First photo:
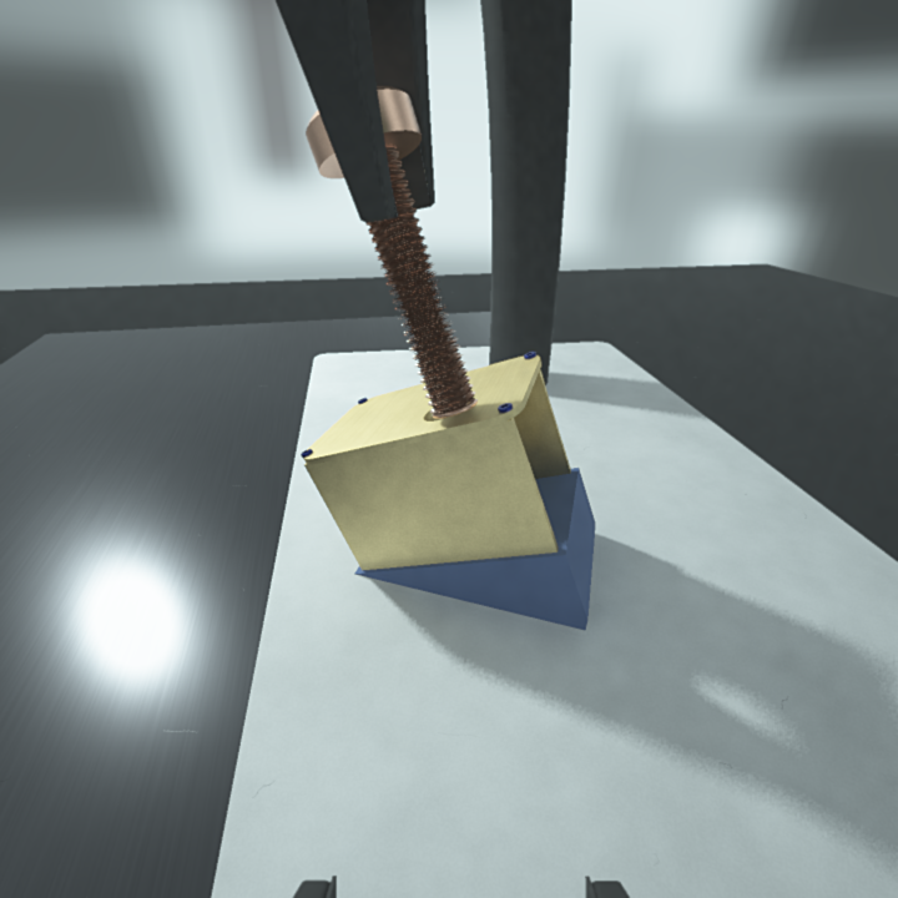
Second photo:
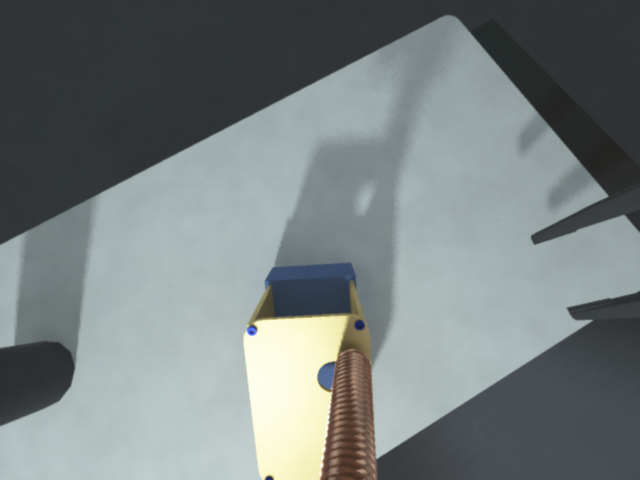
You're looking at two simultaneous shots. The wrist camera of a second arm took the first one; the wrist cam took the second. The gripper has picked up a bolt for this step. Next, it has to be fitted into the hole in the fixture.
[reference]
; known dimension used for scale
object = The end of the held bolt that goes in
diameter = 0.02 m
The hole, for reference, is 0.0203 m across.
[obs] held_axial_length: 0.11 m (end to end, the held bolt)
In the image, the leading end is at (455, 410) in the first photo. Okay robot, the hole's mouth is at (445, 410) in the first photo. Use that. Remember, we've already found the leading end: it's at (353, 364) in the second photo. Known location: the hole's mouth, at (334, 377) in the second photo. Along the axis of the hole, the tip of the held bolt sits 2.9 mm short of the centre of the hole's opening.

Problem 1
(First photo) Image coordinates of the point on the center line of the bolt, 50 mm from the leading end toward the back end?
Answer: (414, 286)

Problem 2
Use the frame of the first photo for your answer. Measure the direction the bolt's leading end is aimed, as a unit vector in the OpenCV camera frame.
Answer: [0.31, 0.91, 0.27]

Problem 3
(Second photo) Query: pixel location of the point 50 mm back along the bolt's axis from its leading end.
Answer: (349, 442)

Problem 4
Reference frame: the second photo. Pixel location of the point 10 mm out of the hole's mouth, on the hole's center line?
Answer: (335, 389)

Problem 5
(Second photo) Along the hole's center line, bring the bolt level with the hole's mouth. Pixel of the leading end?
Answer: (352, 361)

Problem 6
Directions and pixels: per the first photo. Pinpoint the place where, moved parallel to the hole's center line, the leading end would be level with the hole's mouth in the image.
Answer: (457, 416)

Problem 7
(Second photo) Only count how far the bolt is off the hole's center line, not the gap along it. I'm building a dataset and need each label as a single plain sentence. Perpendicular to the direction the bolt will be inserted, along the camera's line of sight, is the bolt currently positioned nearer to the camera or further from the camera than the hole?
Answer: It is positioned nearer to the camera.

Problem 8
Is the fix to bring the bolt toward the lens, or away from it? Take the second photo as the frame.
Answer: Away from the lens, 9.0 mm.
